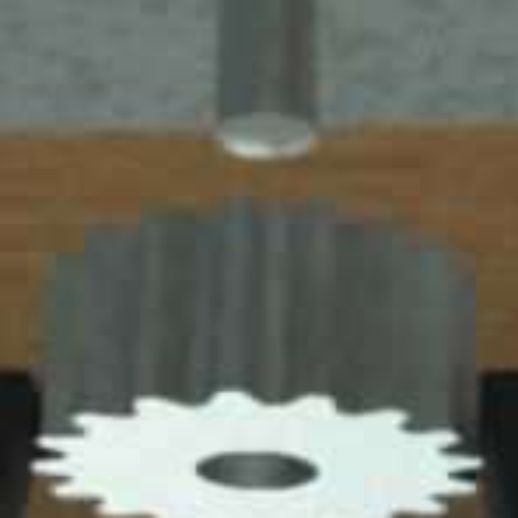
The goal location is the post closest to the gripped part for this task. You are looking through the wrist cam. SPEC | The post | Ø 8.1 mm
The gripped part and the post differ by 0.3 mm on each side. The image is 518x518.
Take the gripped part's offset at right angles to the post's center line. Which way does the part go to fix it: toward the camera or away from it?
Away from the camera, 5 mm.

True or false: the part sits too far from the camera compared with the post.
False

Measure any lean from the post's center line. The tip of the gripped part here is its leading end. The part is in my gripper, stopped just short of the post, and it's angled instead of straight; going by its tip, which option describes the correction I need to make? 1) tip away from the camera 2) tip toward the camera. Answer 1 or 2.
2

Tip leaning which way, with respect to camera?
Away from the camera.
